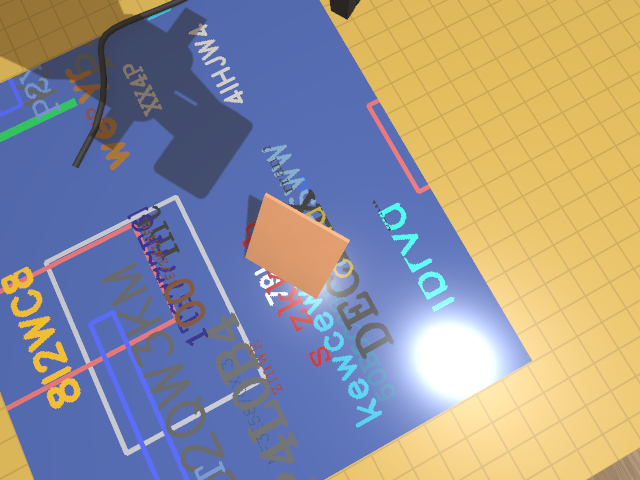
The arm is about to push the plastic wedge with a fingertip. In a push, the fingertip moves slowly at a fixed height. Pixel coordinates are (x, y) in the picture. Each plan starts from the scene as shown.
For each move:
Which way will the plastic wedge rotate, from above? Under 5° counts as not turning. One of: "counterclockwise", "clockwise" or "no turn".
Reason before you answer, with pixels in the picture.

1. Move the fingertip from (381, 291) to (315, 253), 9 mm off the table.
Center of mass: (298, 243)
The line of the push goes through the center of mass.
That leaves almost no lever to turn it.
Answer: no turn

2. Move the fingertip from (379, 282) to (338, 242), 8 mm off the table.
Center of mass: (298, 243)
Looking along the push, its line passes 20 mm right of the center of mass.
Pushing on the right turns it counterclockwise.
Answer: counterclockwise

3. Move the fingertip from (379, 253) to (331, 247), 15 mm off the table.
Center of mass: (298, 243)
The line of the push goes through the center of mass.
That leaves almost no lever to turn it.
Answer: no turn

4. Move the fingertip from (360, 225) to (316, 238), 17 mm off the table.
Center of mass: (298, 243)
Looking along the push, its line passes 1 mm left of the center of mass.
The fingertip meets that side 43° from head-on, so it slides along it, and the force ends up left of the center of mass.
That turns it clockwise.
Answer: clockwise

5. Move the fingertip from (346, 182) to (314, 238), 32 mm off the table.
Center of mass: (298, 243)
Looking along the push, its line passes 9 mm left of the center of mass.
Pushing on the left turns it clockwise.
Answer: clockwise

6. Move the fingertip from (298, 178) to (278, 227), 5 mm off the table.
Center of mass: (298, 243)
Looking along the push, its line passes 19 mm right of the center of mass.
Pushing on the right turns it counterclockwise.
Answer: counterclockwise

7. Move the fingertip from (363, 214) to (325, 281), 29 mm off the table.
Center of mass: (298, 243)
Looking along the push, its line passes 29 mm left of the center of mass.
Pushing on the left turns it clockwise.
Answer: clockwise

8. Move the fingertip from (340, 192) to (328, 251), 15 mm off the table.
Center of mass: (298, 243)
Looking along the push, its line passes 21 mm left of the center of mass.
Pushing on the left turns it clockwise.
Answer: clockwise
